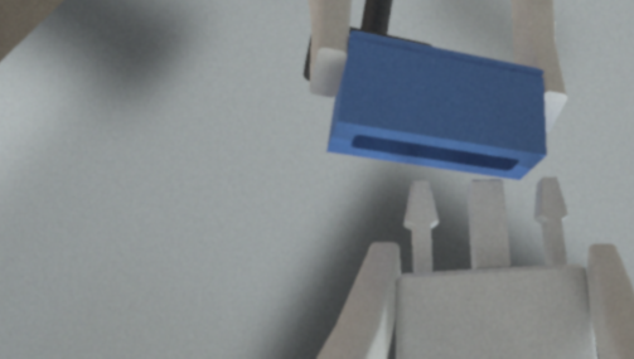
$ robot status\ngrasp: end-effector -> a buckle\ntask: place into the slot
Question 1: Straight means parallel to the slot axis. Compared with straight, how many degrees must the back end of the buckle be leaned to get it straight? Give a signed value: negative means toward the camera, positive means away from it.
-7°
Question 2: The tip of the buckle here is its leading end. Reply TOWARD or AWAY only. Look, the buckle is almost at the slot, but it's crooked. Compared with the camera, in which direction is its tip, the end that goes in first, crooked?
TOWARD
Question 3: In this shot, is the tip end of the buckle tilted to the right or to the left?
It's tilted to the left.
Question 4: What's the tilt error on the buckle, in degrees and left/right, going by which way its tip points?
5° left
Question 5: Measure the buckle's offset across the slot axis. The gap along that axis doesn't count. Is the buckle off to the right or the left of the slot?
It's off to the right.
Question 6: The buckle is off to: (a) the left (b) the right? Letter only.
b
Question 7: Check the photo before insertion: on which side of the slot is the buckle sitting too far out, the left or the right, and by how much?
The right, 11.2 mm
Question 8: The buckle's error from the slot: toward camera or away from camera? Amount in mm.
Away from camera, 4.7 mm.
